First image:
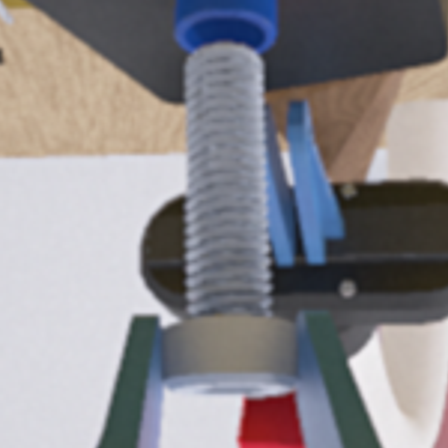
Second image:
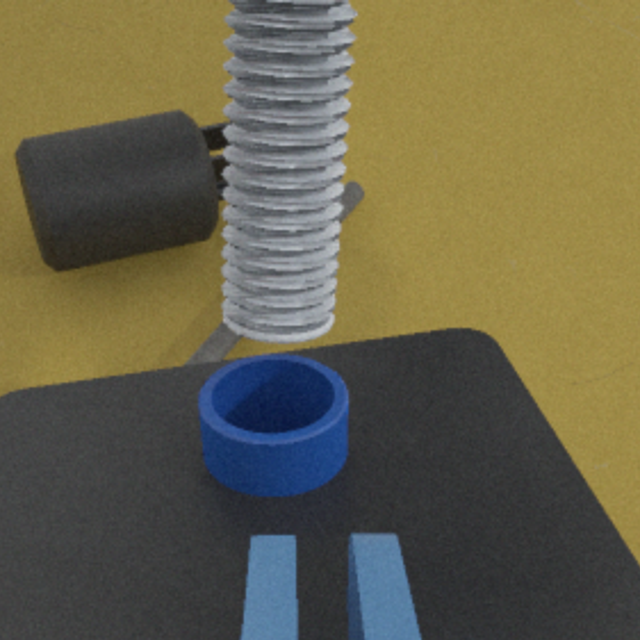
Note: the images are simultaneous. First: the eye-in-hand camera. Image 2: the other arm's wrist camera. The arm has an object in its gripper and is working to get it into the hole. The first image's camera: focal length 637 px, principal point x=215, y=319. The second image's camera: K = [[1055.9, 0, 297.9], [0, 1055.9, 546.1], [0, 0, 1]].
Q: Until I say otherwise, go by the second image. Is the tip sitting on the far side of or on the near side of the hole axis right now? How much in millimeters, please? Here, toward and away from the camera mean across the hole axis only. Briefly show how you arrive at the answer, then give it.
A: The second image: tip at x=277, y=321, hole at x=272, y=395
The first image: tip at x=223, y=66, hole at x=225, y=37
Let g be the gap along the axis, d the offset away from the second image's camera, and s the offset to the right in the second image
s ≈ 1.1 mm
In the second image it looks 10.1 mm out along the axis: 0.81 g + 0.59 d = 10.1
In the first image it looks 5.3 mm out along the axis: 0.89 g - 0.44 d - 0.11 s = 5.3
Solving: g = 8.7 mm, d = 5.2 mm
Final answer: far side, 5.2 mm
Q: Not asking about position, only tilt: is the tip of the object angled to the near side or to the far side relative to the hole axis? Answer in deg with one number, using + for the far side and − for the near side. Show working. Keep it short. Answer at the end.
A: If it were straight, the object would be seen about 58° from end-on
It's seen about 66° from end-on
Its rear end leans 66 - 58 = 8° to the far side, so its tip points to the near side
Final answer: -8
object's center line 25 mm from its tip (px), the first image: x=226, y=181
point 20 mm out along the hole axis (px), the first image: x=223, y=130
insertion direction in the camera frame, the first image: [0.02, -1.00, 0.05]
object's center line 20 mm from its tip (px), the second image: x=284, y=174
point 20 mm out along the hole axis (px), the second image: x=267, y=267
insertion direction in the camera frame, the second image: [0.02, 0.71, 0.70]
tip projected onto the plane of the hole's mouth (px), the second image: x=279, y=372
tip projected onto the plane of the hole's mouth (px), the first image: x=224, y=24
